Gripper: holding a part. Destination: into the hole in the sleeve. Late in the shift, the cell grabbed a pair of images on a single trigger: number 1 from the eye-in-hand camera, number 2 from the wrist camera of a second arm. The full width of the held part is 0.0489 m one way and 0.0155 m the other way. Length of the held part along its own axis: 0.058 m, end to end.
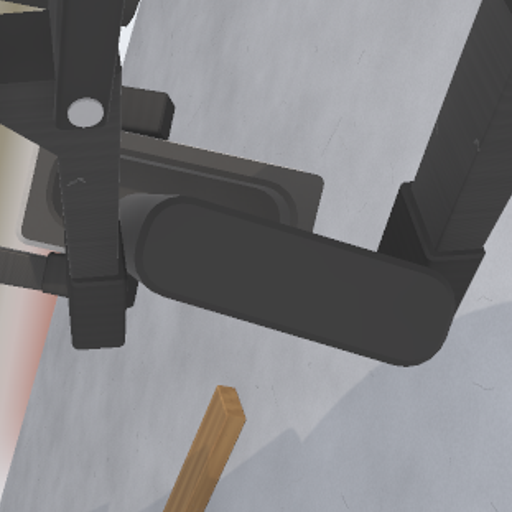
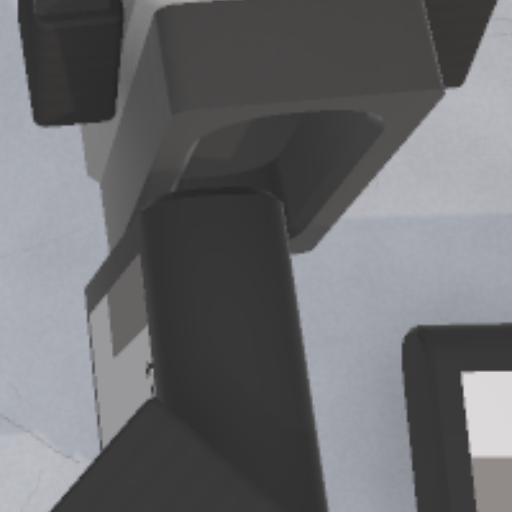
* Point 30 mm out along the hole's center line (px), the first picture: (194, 205)

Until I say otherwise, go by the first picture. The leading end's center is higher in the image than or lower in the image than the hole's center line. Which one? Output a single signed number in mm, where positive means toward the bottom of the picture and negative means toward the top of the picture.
10

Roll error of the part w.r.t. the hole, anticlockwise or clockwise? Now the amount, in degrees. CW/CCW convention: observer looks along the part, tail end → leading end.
Clockwise, 4 deg

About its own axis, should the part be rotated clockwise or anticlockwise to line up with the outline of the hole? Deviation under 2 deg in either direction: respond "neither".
Anticlockwise
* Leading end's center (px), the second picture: (172, 242)

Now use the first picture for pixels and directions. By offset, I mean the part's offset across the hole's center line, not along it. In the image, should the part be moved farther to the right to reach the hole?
No

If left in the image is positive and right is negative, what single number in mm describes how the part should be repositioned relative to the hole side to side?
+10 mm
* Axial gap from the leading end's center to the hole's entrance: 2 mm
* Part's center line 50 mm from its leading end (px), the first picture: (282, 277)

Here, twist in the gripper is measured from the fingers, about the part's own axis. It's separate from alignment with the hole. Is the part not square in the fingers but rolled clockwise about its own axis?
Yes
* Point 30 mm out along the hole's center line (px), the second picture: (301, 465)
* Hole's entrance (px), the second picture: (252, 193)
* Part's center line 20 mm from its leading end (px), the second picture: (193, 412)

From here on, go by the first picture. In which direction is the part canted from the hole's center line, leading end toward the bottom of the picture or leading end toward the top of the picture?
Up

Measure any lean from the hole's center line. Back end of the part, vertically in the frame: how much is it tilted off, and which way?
2°, down
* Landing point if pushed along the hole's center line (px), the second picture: (170, 227)
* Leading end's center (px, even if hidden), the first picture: (218, 255)
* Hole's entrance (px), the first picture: (171, 207)
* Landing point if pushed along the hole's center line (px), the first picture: (216, 255)

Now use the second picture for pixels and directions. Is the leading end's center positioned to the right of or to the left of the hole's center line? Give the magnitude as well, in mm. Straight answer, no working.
Left, 10 mm

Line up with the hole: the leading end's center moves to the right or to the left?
Right
